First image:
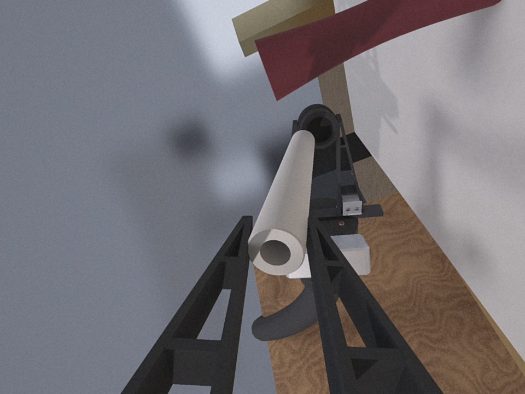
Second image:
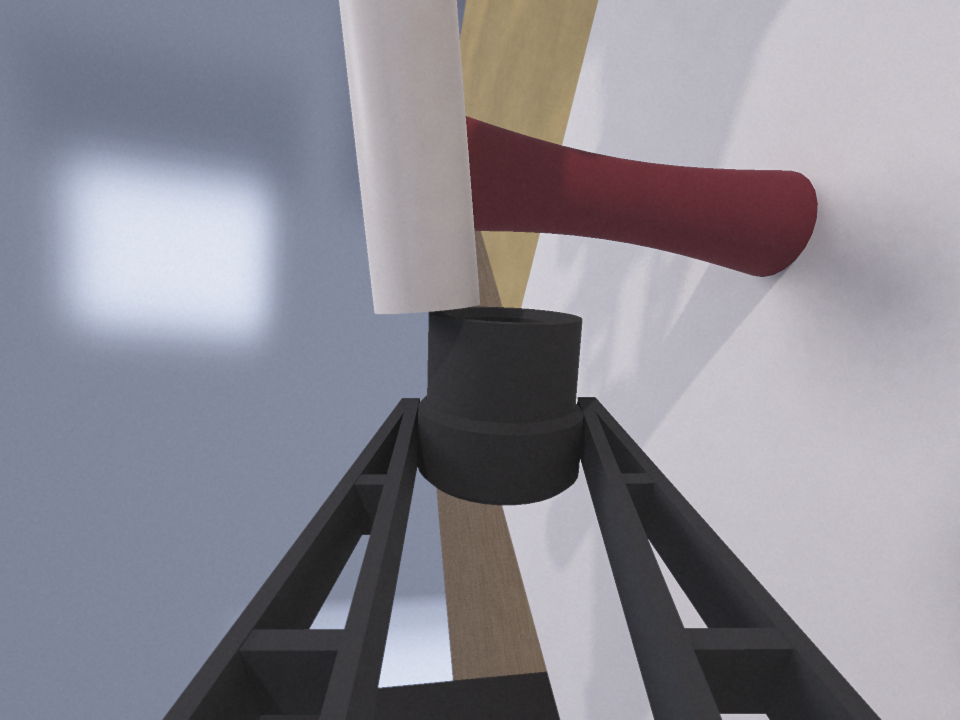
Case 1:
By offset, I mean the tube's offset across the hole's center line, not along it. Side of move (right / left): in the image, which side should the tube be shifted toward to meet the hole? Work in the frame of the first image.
Right
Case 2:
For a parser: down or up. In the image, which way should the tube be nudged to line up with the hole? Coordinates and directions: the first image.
up
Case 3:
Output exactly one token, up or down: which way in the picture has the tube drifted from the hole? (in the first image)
down
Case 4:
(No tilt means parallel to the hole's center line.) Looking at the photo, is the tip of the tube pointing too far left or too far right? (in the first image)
It's pointing too far right.
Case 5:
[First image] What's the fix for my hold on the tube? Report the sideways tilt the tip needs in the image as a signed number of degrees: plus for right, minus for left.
-6.8°
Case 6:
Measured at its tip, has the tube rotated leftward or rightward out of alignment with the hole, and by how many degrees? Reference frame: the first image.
Rightward, 6.8°
